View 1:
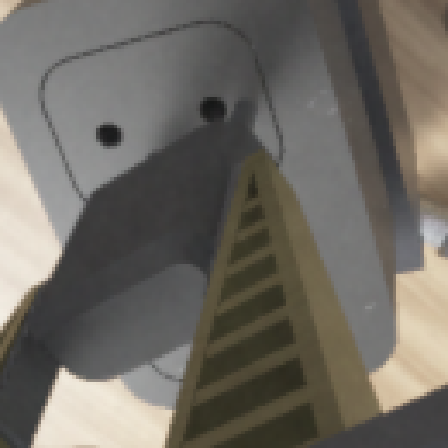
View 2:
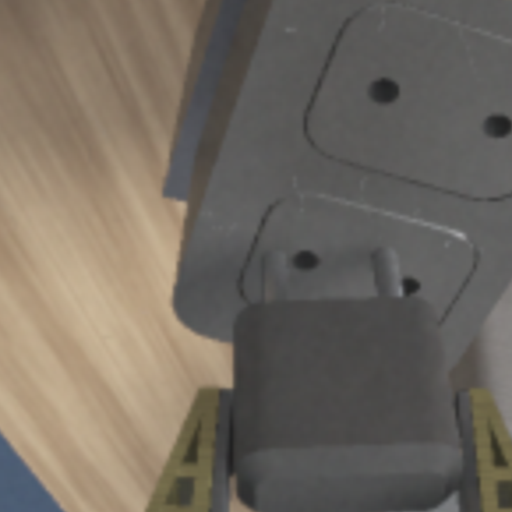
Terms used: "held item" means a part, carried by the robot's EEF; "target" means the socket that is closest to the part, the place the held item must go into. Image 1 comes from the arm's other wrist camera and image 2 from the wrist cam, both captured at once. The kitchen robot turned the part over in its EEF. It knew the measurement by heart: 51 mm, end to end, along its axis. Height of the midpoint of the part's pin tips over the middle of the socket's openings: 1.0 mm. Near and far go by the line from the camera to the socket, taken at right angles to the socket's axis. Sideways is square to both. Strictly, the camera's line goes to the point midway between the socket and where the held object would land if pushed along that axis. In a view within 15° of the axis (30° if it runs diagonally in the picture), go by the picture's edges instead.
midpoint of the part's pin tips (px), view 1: (201, 135)
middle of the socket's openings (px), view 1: (160, 122)
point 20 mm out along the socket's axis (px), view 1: (137, 176)
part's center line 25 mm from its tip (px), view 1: (171, 216)
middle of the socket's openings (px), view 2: (356, 273)
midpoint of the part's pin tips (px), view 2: (328, 255)
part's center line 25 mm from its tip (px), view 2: (338, 362)
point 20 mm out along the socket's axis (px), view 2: (357, 360)
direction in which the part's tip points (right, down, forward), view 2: [-0.06, -0.76, 0.64]
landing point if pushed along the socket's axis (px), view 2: (328, 251)
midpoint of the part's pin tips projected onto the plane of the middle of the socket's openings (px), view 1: (202, 132)
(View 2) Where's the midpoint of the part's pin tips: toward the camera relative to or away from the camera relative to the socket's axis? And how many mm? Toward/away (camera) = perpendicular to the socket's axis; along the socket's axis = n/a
5.5 mm toward
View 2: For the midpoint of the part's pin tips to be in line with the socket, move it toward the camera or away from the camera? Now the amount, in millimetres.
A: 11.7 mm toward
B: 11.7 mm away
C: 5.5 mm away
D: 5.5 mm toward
C
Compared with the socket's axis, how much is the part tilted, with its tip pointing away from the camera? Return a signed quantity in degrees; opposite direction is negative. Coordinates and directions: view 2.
2
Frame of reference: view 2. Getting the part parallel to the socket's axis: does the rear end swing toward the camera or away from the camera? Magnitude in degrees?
2° away
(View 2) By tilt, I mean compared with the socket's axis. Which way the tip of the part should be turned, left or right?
It should be turned to the right.
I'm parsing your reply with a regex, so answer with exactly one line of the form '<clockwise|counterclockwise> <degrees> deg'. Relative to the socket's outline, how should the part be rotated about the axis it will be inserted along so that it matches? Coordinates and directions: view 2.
clockwise 18 deg
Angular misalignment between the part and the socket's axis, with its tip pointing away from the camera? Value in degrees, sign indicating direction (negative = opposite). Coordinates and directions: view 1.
-5
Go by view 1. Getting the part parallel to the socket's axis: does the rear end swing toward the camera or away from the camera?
toward
